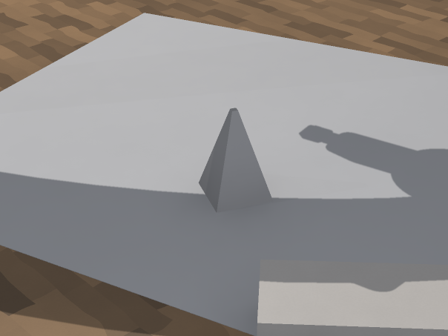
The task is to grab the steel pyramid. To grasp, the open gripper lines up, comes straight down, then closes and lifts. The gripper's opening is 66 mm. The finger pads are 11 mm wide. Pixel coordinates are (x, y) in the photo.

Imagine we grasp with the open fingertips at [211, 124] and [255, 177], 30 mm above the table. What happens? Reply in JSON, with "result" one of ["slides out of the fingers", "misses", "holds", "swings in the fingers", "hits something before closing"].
{"result": "holds"}
